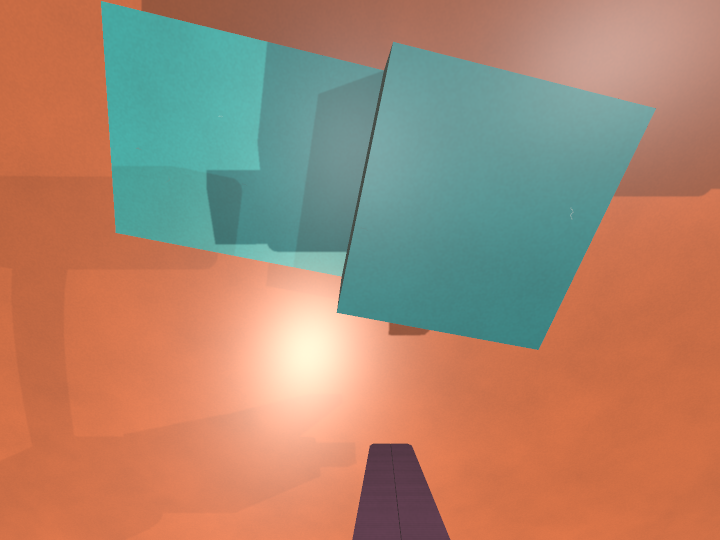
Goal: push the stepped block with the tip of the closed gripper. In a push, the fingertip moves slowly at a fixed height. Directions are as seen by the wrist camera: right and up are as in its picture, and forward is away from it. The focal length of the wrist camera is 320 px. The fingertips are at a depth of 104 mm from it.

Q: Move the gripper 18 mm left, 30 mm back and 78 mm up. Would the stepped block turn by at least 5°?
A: Yes

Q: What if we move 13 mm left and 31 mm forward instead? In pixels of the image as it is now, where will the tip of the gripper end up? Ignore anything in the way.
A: (352, 405)

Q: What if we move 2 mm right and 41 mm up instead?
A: (395, 320)

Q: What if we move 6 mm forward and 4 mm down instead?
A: (388, 449)
